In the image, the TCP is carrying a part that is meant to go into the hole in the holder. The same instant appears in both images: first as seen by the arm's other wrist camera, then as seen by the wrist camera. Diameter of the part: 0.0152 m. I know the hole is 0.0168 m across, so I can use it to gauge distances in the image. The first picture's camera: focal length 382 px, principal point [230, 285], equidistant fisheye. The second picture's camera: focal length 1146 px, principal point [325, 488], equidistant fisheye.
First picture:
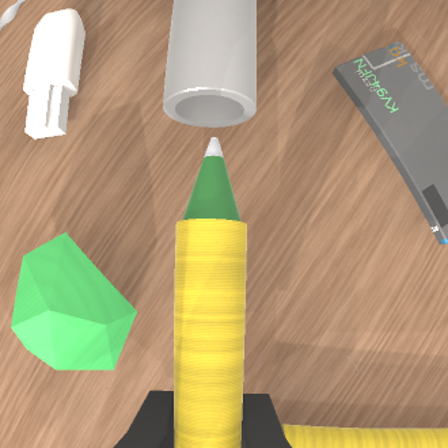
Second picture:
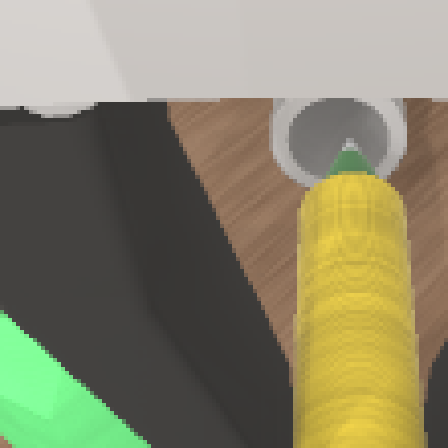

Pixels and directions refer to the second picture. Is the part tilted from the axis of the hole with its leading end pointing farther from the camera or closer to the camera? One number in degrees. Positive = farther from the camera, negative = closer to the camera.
0

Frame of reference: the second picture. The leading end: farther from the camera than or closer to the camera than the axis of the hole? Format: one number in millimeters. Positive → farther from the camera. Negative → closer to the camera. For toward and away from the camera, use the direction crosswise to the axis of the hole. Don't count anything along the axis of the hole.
-5.1

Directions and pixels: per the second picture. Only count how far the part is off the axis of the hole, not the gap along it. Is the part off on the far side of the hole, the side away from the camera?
No
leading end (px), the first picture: [214, 138]
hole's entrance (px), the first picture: [209, 110]
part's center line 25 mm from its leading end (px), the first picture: [211, 249]
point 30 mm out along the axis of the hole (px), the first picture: [205, 231]
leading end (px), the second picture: [350, 144]
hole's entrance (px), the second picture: [338, 140]
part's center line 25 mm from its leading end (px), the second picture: [353, 239]
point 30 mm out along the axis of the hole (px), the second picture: [340, 248]
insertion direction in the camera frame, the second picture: [0.00, -0.76, 0.65]
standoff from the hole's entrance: 9.5 mm
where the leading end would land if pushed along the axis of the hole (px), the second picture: [349, 113]
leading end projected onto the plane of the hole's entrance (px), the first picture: [215, 101]

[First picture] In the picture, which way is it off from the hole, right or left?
right

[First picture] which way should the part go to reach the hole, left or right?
left
